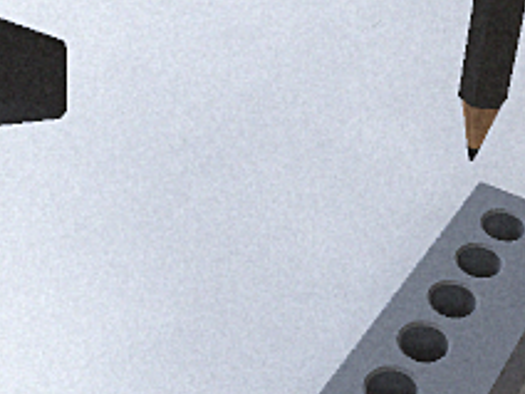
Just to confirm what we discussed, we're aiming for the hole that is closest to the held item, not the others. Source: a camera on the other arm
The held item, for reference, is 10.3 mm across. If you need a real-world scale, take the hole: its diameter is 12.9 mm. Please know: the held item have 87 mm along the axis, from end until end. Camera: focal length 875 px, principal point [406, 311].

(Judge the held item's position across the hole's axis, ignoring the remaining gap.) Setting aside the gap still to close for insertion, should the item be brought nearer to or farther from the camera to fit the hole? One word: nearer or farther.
nearer
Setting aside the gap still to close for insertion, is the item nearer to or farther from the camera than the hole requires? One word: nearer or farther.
farther
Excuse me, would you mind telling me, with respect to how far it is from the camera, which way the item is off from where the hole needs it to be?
Too far from the camera
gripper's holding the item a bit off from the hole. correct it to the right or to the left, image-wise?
to the left
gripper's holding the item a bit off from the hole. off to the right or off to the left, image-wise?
to the right
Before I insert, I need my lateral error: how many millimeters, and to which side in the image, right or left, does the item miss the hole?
4 mm, right
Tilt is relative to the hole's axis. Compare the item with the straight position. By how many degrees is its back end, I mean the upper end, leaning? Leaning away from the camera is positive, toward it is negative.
+5.0°
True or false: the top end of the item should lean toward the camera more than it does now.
True
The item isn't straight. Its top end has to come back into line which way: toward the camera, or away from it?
toward
